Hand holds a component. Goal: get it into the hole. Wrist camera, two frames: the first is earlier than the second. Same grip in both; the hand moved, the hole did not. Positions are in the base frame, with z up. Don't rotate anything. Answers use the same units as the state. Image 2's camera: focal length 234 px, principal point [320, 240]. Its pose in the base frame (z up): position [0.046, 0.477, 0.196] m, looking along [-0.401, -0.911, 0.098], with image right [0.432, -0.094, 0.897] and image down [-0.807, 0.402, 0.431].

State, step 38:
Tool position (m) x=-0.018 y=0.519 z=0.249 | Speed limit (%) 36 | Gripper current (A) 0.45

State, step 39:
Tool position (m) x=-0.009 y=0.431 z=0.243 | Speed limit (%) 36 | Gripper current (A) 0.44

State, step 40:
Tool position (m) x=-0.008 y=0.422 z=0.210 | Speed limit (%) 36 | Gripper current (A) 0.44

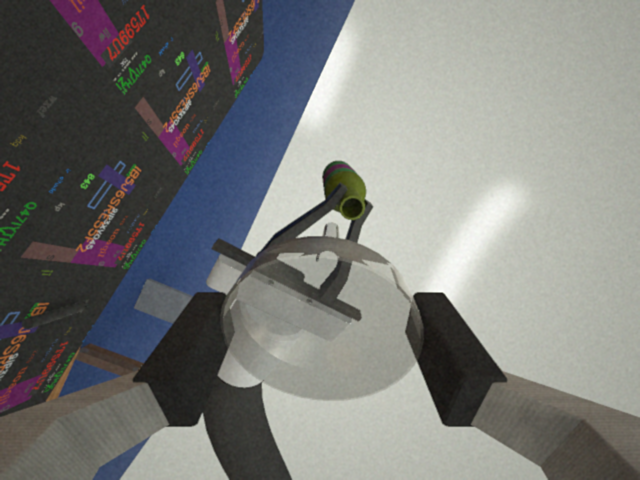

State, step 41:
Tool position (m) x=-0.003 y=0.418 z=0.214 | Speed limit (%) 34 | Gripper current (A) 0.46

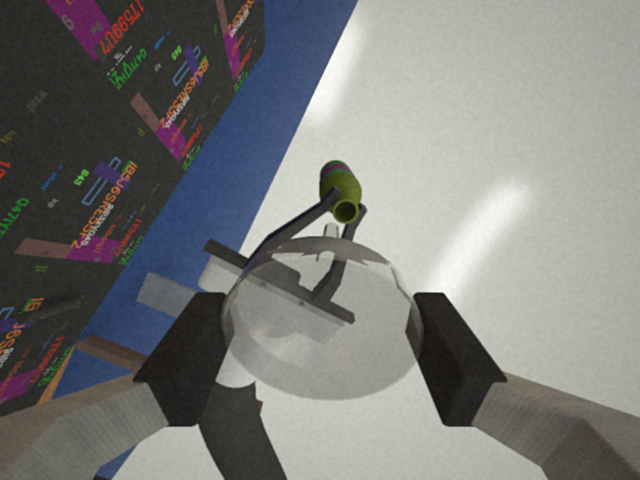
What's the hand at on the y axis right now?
0.418
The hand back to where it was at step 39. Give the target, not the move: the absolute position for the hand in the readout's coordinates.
x=-0.009 y=0.431 z=0.243
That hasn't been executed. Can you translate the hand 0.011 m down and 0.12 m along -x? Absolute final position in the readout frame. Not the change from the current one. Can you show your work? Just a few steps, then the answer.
Now at x=-0.003 y=0.418 z=0.214
Move by x=-0.120 y=0.000 z=-0.011
x: -0.003 - 0.120 = -0.123
y: 0.418 + 0.000 = 0.418
z: 0.214 - 0.011 = 0.203
Answer: x=-0.123 y=0.418 z=0.203
